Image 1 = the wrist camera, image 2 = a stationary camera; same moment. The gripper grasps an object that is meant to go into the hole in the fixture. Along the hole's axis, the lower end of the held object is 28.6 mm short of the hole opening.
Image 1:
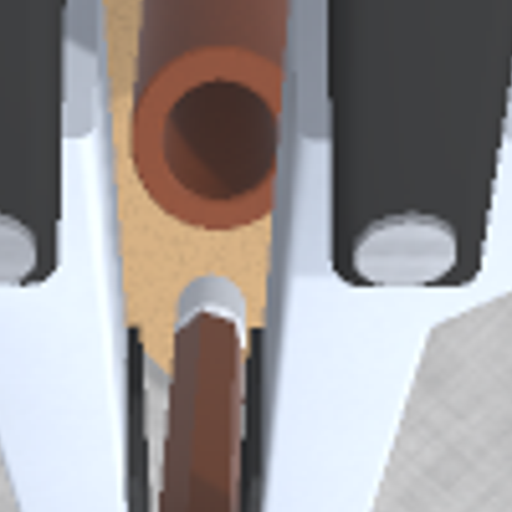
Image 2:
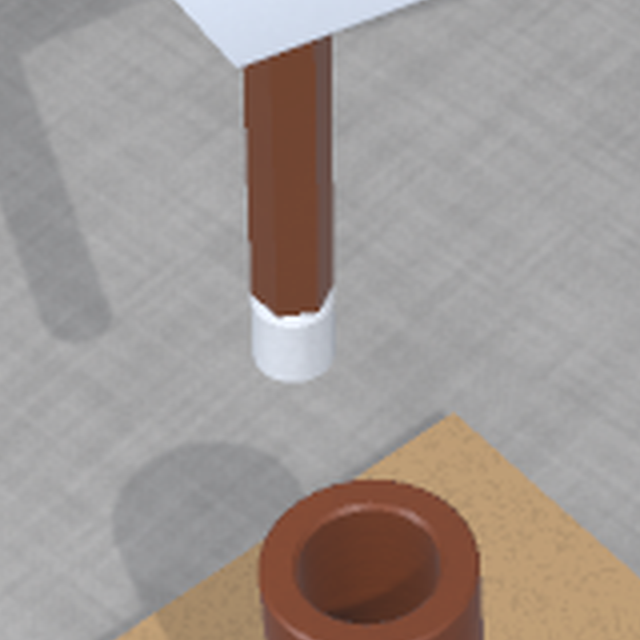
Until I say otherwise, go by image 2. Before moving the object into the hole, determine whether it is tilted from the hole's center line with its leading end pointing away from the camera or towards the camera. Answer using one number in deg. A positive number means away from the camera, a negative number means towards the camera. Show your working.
If it were straight, the object would be seen about 41° from end-on
It's seen about 42° from end-on
Its rear end leans 42 - 41 = 1° away from the camera, so its leading end points towards the camera
Answer: -1

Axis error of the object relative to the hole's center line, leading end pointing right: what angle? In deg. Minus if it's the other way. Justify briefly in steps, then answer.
Leading end at (294, 358)
30 mm back along its center line: (288, 118)
If it were straight, that would be at (270, 124)
The difference has a component of 18.3 px right
At about 12.07 px/mm, that's 18.3 / 12.07 = 1.5 mm
Its rear end leans asin(1.5 / 30) = 3° that way, so its leading end points left
Answer: -3

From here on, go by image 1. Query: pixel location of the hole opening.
(219, 143)

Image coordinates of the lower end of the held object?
(211, 304)

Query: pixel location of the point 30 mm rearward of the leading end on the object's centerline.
(203, 447)

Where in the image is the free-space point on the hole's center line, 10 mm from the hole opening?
(219, 180)

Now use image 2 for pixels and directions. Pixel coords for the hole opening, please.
(368, 563)

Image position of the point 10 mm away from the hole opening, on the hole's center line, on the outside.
(363, 496)

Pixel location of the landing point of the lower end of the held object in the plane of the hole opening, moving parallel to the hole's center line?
(313, 556)

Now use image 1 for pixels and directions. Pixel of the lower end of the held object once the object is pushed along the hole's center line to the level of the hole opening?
(212, 188)
